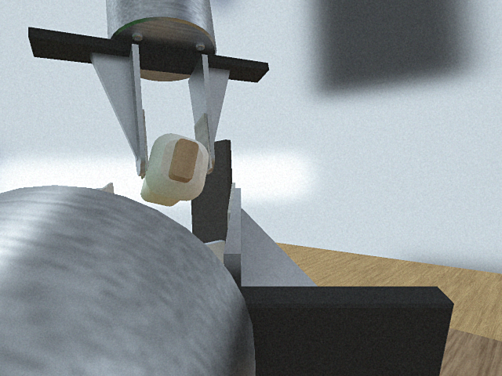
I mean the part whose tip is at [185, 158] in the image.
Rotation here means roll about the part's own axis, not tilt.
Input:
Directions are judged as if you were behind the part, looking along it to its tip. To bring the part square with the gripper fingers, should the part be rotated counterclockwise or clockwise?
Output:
clockwise

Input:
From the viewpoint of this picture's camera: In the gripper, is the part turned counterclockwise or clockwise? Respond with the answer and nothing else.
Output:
clockwise

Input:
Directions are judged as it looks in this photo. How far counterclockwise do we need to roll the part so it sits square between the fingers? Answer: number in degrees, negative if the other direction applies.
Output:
17

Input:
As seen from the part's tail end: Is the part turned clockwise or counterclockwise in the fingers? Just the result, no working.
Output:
counterclockwise
